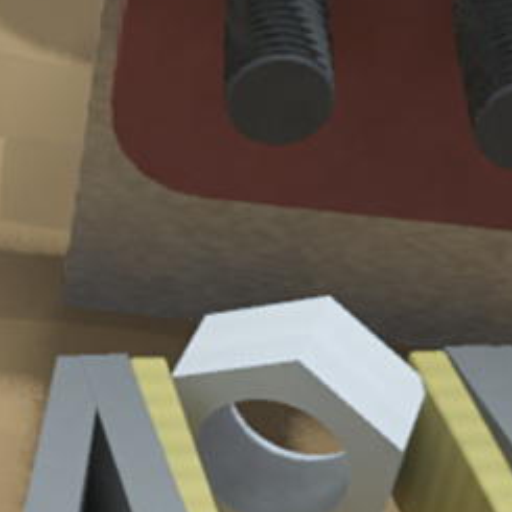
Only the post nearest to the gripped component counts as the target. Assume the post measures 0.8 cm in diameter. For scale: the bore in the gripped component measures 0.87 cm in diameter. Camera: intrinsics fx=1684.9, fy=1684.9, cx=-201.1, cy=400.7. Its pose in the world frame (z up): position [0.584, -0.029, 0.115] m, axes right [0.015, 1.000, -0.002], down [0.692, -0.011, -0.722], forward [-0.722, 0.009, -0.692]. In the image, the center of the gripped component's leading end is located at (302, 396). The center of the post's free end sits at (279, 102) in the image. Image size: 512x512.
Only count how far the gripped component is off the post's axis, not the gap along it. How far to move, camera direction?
0.8 mm away from the camera.
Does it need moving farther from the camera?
Yes.
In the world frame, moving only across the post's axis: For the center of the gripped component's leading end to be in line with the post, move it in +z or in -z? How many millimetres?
-z, 0.9 mm
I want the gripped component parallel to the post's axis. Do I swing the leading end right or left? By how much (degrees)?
left, 16°
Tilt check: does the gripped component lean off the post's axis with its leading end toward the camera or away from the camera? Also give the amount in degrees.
away, 8°
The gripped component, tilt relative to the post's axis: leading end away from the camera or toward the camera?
away
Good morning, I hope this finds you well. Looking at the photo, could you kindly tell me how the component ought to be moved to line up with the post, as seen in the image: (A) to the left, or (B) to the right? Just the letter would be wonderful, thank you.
A
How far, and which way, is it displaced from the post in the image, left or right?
0.7 mm right
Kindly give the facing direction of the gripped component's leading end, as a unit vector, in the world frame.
[-0.87, 0.48, -0.08]
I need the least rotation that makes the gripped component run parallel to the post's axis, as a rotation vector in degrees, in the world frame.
[1, 4, 17]
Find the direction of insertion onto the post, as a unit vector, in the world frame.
[-0.98, 0.20, 0.00]
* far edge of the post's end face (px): (281, 146)
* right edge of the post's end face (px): (334, 98)
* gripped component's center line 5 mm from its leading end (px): (279, 444)
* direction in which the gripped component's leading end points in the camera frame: [0.47, -0.56, 0.69]
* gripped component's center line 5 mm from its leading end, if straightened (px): (304, 455)
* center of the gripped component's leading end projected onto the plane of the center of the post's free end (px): (289, 93)
